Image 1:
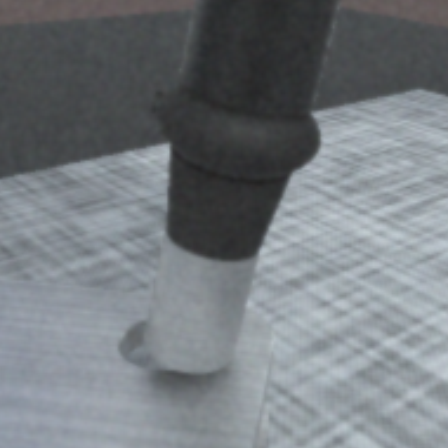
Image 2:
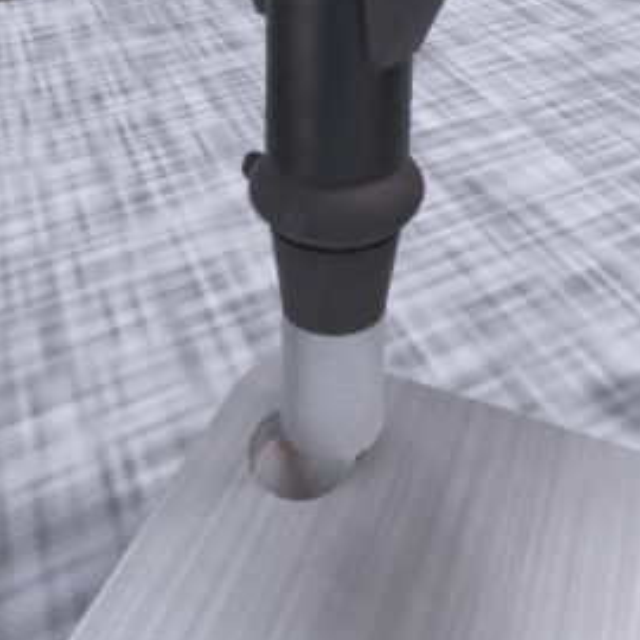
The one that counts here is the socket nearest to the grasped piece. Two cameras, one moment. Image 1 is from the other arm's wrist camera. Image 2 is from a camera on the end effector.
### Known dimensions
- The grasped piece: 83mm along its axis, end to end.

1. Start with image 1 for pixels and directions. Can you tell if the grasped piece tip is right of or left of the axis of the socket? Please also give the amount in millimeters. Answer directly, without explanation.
4.2 mm right
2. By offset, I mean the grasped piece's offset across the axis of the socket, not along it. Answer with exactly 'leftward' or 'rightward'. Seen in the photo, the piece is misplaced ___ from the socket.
rightward
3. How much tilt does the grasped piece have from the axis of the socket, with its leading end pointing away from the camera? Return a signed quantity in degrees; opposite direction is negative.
1.6
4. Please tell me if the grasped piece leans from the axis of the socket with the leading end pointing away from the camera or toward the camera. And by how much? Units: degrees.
1.6° away
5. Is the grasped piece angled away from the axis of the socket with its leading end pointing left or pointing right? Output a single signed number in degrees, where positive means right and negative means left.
-10.3
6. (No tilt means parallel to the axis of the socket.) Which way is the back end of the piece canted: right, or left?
It's canted right.
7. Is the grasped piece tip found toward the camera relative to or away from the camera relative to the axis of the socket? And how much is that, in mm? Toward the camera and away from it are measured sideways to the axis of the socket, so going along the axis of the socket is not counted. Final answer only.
4.1 mm toward
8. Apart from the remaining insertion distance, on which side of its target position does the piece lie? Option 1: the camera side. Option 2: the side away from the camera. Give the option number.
1
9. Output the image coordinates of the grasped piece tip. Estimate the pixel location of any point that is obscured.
(188, 346)
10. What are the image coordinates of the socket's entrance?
(166, 342)
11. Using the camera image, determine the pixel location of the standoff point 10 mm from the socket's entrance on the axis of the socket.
(166, 296)
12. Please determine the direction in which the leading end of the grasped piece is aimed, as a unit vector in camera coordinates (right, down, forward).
[-0.22, 0.92, 0.31]
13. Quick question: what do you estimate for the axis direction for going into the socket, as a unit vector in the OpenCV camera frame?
[-0.04, 0.95, 0.31]
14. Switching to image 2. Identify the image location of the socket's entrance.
(303, 448)
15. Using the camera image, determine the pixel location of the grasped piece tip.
(331, 423)
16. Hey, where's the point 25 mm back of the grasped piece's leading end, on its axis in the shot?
(334, 294)
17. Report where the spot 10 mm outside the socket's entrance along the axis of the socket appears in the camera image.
(299, 405)
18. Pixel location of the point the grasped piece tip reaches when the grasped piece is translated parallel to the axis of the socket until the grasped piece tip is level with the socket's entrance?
(331, 430)
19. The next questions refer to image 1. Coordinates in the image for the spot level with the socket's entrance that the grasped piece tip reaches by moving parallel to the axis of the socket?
(188, 353)
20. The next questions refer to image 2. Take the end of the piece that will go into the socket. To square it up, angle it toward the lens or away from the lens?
Away from the lens
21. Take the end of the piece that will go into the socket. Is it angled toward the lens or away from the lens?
Toward the lens
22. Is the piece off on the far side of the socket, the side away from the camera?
Yes
